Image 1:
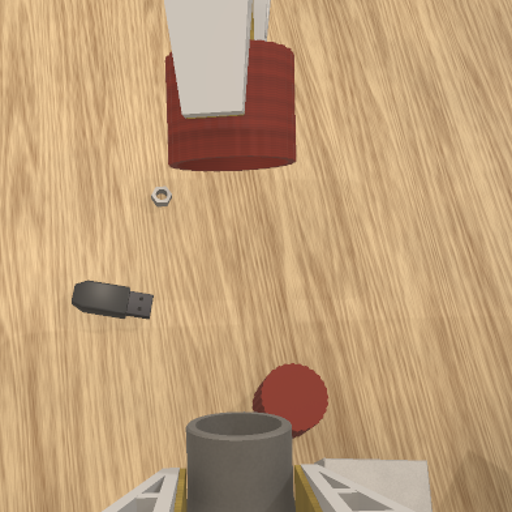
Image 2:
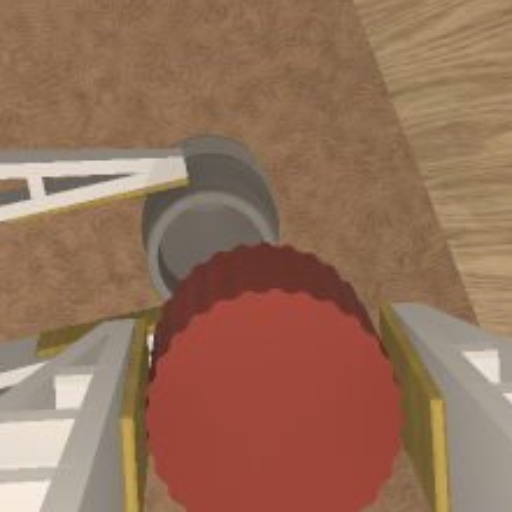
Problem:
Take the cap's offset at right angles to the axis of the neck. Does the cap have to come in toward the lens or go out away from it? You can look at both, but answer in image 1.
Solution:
in
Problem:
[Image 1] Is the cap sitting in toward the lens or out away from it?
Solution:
out
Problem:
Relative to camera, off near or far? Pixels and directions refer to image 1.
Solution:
Far
